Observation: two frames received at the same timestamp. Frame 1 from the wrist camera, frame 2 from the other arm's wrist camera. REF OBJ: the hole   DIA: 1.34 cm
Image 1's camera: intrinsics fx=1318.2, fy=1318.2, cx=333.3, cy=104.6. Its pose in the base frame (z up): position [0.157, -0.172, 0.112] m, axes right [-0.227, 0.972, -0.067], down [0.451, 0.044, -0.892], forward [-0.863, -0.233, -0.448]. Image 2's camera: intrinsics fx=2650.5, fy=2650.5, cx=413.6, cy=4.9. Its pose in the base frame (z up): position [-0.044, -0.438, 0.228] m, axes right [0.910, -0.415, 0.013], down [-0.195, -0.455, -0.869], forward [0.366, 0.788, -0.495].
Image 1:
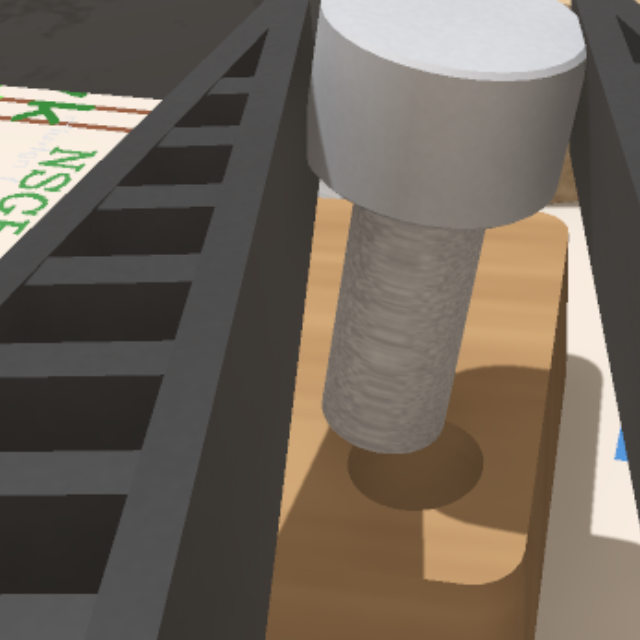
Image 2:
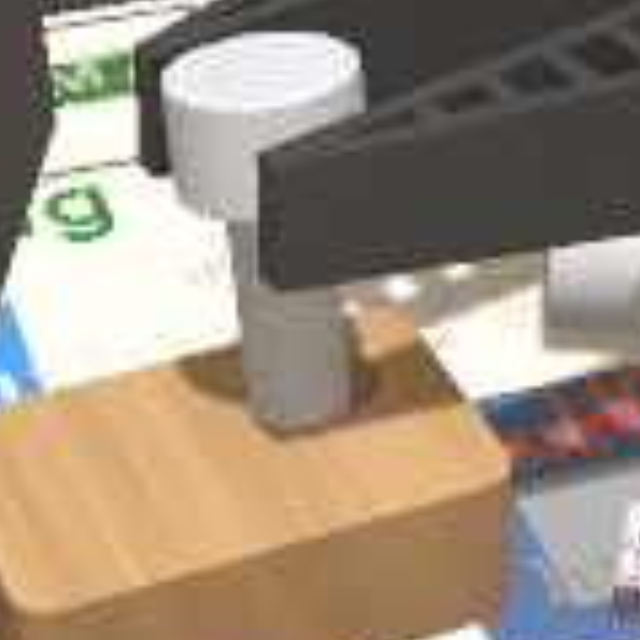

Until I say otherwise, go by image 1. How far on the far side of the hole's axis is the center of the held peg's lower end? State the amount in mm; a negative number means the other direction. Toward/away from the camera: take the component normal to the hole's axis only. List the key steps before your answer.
Image 1: tip at (383, 410), hole at (415, 461)
Image 2: tip at (300, 401), hole at (327, 379)
Let g be the gap along the axis, d the offset away from image 1's camera, and s the offset to the right in image 1
s ≈ -2.9 mm
In image 1 it looks 5.1 mm out along the axis: 0.74 g + 0.67 d + 0.01 s = 5.1
In image 2 it looks -2.6 mm out along the axis: 0.79 g - 0.36 d + 0.5 s = -2.6
Solving: g = 1.4 mm, d = 6.2 mm
So: 6.2
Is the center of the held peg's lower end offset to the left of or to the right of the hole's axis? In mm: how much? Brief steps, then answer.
Tip at (383, 410), hole at (415, 461)
Gap along the axis ≈ 1.4 mm
Pushed straight in, it lands at (383, 421)
Its miss has a component of 29.1 px to the left
Scale that way ≈ 9.95 px/mm
Offset = 29.1 / 9.95 = 2.9 mm
So: left, 2.9 mm
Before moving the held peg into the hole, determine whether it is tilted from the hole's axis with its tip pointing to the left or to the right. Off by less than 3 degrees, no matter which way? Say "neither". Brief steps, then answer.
Tip at (383, 410)
30 mm back along its center line: (430, 158)
If it were straight, that would be at (366, 153)
The difference has a component of 62.8 px to the right
At about 10.88 px/mm, that's 62.8 / 10.88 = 5.8 mm
Its top leans asin(5.8 / 30) = 11° that way, so its tip points to the left
So: left
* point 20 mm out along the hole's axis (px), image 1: (406, 293)
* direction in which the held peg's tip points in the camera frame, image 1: [-0.13, 0.88, 0.46]
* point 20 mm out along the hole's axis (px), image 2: (327, 248)
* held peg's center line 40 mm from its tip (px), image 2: (264, 102)
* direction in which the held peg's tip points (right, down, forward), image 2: [0.09, 0.93, 0.35]
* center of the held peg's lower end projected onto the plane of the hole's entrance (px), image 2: (300, 410)
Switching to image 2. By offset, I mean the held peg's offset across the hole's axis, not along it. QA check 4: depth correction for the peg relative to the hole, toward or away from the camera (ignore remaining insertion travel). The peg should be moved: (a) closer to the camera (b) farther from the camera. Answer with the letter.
b
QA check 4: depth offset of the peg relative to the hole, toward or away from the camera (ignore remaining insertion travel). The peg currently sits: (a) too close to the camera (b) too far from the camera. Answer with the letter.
a
